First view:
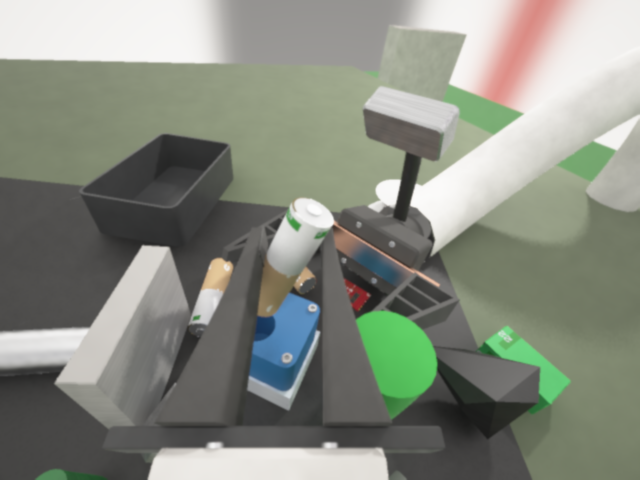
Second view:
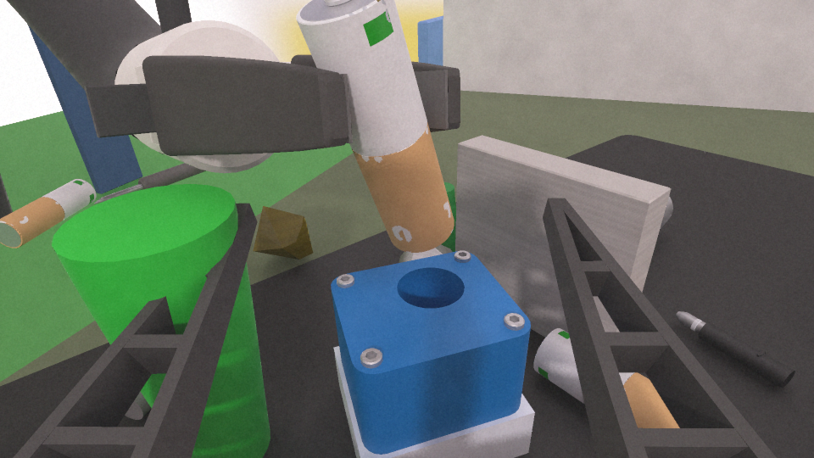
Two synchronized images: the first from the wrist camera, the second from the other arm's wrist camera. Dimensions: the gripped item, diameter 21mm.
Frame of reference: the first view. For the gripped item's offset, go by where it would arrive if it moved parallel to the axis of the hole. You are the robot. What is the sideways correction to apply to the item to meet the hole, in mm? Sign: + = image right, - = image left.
-3.6 mm
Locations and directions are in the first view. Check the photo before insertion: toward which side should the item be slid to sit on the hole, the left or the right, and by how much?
The left, 3.6 mm
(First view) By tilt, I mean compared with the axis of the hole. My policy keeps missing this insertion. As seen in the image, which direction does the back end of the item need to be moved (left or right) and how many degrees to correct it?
Left, 20 degrees
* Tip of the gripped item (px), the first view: (262, 301)
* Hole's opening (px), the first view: (257, 324)
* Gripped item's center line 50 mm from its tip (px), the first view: (296, 242)
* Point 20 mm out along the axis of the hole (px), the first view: (256, 306)
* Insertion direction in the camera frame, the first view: [-0.11, 0.74, 0.66]
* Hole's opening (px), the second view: (430, 286)
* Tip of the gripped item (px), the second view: (421, 228)
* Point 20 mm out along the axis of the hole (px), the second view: (430, 237)
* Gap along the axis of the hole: 24.8 mm
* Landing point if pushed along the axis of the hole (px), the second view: (422, 291)
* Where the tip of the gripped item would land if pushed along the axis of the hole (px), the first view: (263, 324)
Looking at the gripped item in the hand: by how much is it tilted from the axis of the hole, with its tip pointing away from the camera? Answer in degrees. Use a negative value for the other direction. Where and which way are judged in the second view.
16
